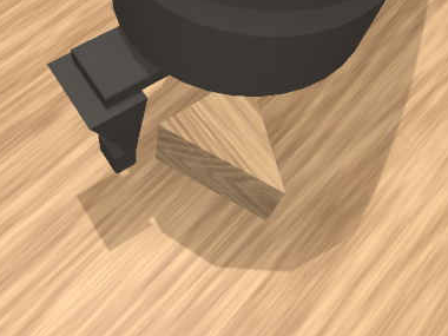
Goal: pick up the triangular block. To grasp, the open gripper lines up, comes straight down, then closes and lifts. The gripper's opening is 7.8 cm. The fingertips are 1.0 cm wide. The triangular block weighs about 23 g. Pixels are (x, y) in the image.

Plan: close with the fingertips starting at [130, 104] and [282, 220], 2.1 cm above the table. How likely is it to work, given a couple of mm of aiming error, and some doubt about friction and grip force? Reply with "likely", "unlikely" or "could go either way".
could go either way
